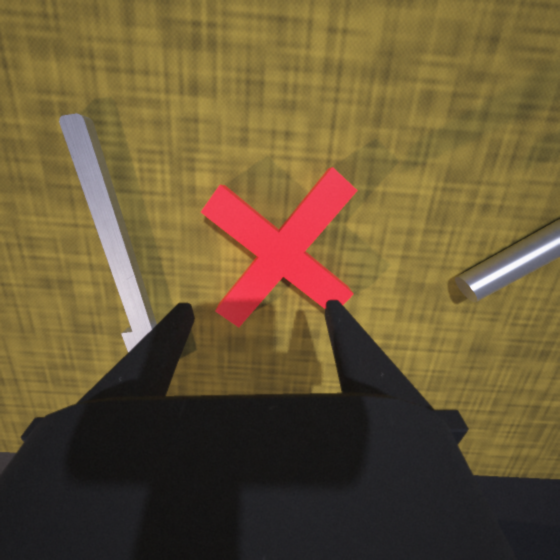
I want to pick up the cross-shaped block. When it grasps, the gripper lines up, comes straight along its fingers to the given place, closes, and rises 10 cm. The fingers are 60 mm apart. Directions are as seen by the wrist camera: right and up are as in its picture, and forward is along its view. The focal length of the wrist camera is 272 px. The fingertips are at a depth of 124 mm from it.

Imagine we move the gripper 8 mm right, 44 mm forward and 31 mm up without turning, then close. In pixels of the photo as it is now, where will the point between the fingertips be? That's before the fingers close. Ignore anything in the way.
[277, 251]

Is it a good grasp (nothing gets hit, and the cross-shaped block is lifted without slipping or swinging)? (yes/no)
yes

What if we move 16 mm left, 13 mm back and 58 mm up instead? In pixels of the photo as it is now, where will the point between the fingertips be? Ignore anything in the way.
[217, 171]
